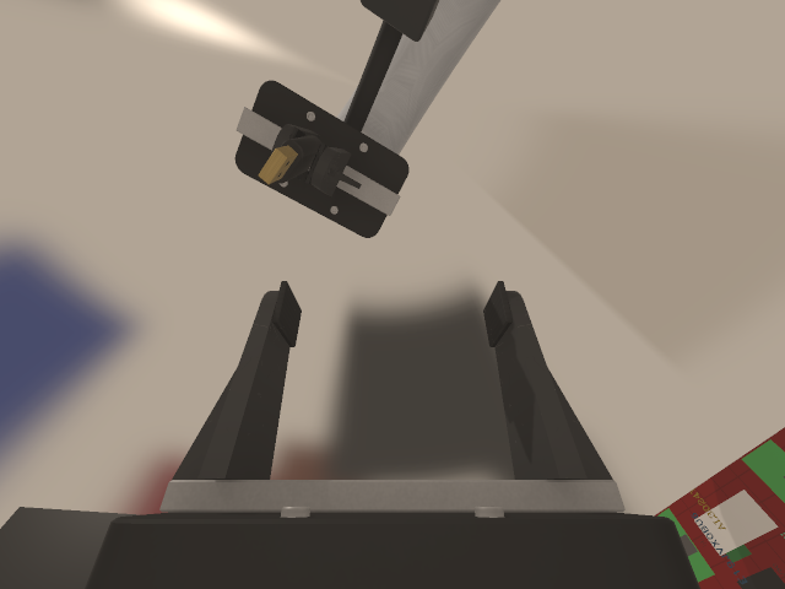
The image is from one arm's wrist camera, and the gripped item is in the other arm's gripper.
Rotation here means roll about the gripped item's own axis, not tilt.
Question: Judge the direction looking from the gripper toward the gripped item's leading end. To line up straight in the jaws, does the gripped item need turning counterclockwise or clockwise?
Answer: clockwise
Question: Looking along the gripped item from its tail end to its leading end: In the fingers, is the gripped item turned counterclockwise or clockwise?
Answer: counterclockwise
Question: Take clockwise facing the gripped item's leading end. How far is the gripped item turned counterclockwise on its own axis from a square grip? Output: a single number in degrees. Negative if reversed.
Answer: -14.2
